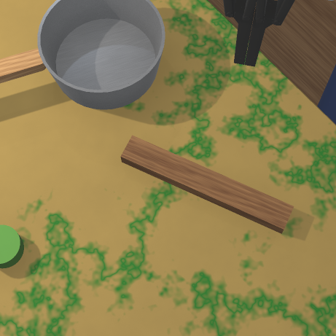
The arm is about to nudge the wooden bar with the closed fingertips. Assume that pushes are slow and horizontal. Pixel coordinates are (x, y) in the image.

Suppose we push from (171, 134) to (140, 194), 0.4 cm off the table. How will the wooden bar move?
It slides, and turns counterclockwise by about 35° (seen from above).
